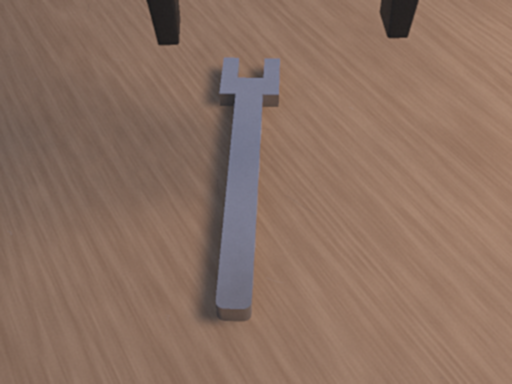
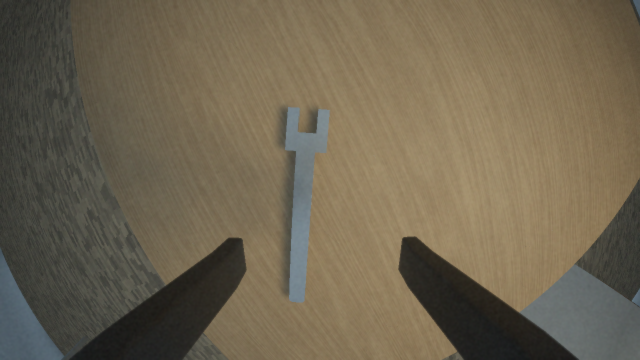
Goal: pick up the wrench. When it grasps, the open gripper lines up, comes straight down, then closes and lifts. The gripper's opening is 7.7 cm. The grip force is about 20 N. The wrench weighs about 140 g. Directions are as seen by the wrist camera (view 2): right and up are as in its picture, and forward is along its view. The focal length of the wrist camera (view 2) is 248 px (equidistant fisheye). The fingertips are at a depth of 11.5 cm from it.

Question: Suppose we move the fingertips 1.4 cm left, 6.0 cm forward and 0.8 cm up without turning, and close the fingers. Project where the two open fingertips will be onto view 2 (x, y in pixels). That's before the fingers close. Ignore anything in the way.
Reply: (249, 219) and (355, 219)

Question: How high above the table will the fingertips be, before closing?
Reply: 1.3 cm

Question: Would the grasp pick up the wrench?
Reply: No.

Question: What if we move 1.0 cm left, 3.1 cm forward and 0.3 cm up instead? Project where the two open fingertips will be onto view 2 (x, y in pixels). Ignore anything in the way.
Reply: (244, 235) and (369, 235)

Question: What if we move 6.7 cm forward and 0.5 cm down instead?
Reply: (270, 235) and (372, 235)
